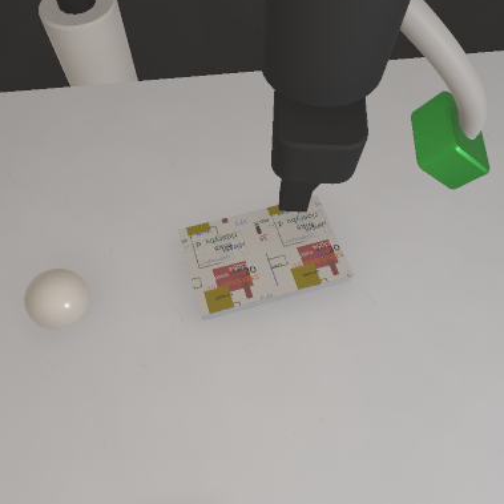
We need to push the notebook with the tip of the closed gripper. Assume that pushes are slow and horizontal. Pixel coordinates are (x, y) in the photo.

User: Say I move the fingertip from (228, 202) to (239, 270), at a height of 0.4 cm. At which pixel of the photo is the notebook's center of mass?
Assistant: (262, 254)

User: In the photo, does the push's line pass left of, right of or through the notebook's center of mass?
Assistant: Left of it

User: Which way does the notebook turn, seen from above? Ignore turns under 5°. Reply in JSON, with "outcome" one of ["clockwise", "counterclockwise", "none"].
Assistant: {"outcome": "counterclockwise"}
